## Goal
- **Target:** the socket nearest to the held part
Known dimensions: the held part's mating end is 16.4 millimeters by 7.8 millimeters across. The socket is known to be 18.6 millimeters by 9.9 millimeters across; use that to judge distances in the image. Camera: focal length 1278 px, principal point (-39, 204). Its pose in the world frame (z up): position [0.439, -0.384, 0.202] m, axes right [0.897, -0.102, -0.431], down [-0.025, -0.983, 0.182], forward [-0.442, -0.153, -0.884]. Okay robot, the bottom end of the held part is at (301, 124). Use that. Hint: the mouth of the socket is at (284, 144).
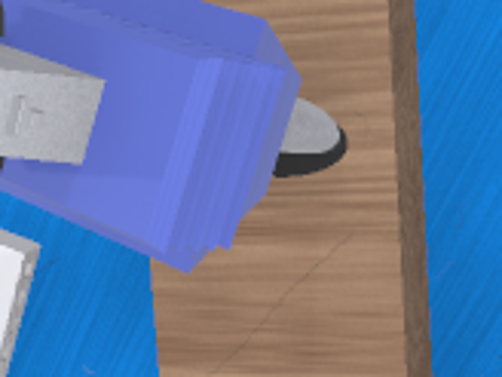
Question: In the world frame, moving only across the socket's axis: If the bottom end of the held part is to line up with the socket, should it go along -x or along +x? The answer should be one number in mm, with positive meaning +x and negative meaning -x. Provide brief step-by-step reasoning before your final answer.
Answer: Move right ≈ -2.8 mm, along [0.99, -0.11, 0.00]
Move toward the bottom of the picture ≈ 3.6 mm, along [-0.11, -0.99, 0.00]
x: -2.8 × 0.99 + 3.6 × -0.11 = -3.2 mm
So: -3.2
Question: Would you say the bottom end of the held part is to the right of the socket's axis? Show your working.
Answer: Leading end at (301, 124), socket at (284, 144)
Gap along the axis ≈ 2.5 mm
Pushed straight in, it lands at (305, 121)
Its miss has a component of 19.2 px right
Scale that way ≈ 6.74 px/mm
Offset = 19.2 / 6.74 = 2.8 mm
So: yes
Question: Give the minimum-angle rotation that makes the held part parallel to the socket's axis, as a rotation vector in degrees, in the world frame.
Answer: [11, 15, 0]
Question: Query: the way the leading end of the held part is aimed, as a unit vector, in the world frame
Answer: [0.26, -0.18, -0.95]
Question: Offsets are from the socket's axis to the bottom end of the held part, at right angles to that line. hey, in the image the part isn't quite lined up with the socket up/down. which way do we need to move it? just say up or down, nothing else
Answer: down
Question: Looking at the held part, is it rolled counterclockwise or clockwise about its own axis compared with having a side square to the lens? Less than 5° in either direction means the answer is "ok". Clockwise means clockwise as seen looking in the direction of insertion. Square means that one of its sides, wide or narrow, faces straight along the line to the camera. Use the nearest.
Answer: clockwise
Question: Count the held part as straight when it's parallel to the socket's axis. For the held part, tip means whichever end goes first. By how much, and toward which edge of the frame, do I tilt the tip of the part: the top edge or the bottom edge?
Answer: 9° toward the top edge
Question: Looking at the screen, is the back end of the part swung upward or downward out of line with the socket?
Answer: upward
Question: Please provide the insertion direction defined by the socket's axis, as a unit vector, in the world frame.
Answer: [0.00, 0.00, -1.00]
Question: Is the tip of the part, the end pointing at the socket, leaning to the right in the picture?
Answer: Yes
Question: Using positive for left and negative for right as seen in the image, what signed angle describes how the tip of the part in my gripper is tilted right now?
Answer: -16°
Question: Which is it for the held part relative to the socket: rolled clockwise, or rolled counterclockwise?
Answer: clockwise
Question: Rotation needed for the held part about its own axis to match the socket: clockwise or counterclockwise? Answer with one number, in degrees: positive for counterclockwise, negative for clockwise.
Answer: 19
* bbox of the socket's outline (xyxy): [224, 112, 347, 177]
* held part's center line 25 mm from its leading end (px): (215, 115)
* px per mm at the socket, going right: 6.7
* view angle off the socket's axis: 14°
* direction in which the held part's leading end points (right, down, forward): [0.66, 0.00, 0.75]
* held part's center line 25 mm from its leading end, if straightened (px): (264, 148)
